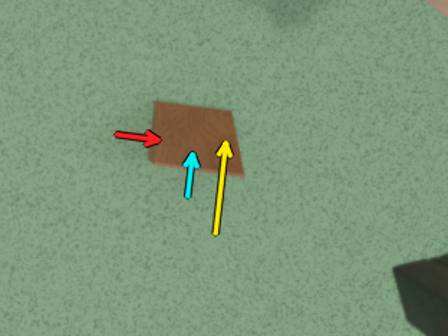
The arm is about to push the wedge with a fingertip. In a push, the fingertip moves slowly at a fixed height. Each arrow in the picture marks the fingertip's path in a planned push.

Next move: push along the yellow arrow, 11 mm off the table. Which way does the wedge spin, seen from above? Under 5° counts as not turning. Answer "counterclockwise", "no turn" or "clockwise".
counterclockwise
